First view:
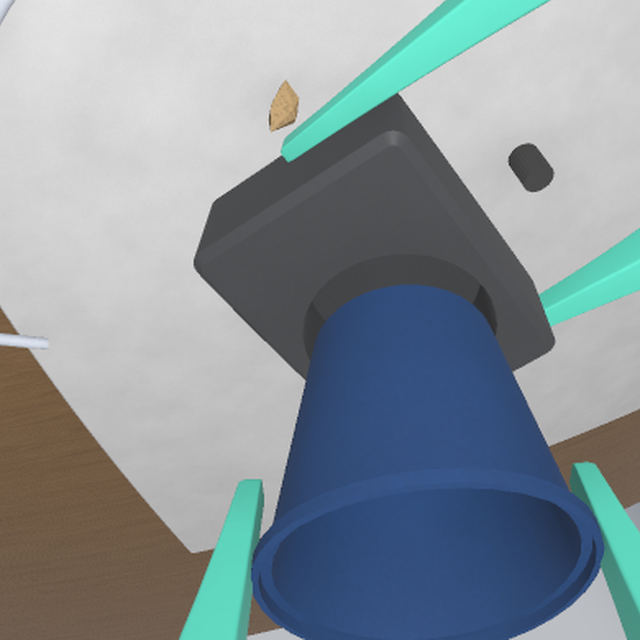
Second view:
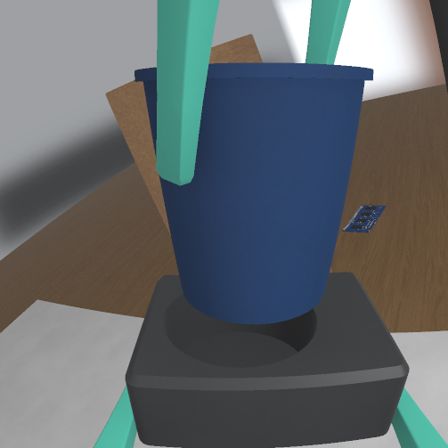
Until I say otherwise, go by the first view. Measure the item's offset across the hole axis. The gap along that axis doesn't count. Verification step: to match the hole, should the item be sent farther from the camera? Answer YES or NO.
YES
